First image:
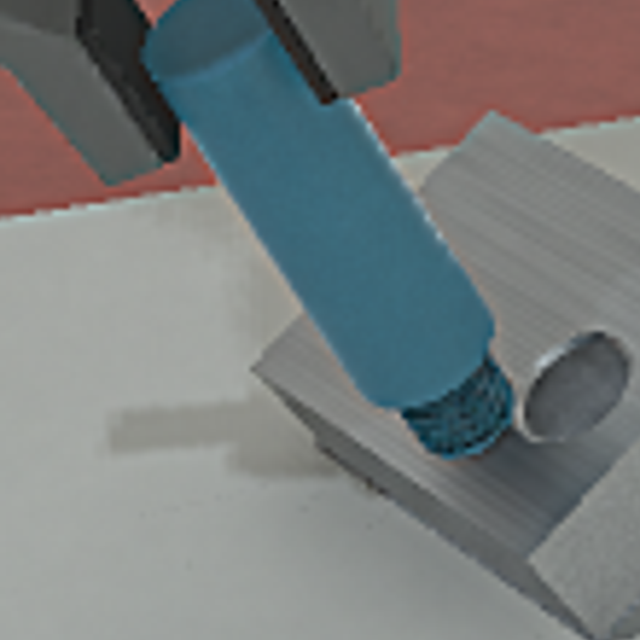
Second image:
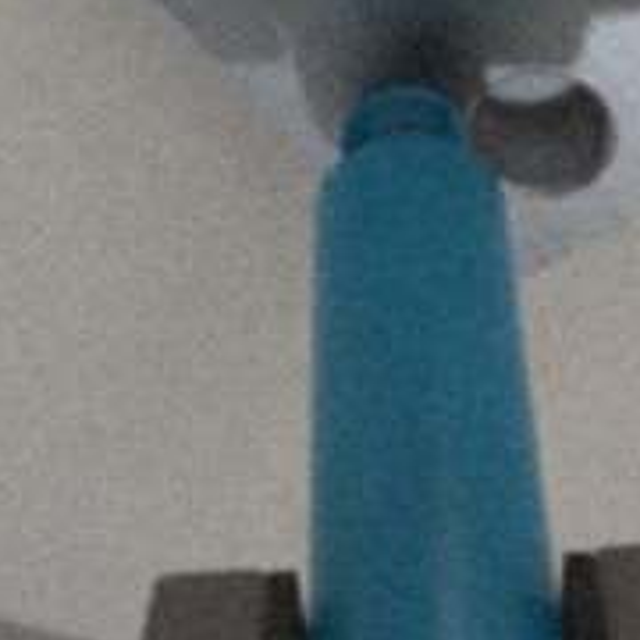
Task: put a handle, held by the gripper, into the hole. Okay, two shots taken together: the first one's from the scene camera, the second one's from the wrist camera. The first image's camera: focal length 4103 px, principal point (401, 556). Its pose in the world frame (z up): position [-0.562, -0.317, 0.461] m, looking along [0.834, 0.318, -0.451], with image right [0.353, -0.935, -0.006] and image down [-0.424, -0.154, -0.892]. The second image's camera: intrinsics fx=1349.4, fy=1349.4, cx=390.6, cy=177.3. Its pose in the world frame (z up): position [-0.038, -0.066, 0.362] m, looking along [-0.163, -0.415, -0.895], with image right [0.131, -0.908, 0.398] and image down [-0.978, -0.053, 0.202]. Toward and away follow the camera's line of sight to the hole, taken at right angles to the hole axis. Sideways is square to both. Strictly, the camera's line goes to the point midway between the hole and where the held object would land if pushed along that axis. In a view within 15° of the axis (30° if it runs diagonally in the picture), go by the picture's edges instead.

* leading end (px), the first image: (468, 418)
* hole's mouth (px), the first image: (572, 387)
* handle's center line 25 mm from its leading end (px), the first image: (394, 305)
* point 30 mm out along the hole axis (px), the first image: (464, 258)
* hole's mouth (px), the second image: (537, 137)
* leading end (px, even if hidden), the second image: (405, 136)
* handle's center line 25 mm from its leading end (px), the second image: (413, 269)
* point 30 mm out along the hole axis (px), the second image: (538, 304)
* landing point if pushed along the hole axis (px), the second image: (405, 130)
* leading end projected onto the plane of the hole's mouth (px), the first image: (473, 424)

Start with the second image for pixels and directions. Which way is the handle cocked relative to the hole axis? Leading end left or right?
left

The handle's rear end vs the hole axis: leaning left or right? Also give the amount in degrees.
6° right

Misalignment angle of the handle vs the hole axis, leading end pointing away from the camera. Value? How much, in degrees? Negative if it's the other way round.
1

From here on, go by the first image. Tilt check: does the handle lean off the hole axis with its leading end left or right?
left

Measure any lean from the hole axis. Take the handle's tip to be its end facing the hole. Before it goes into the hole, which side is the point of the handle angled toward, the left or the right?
It's angled toward the left.
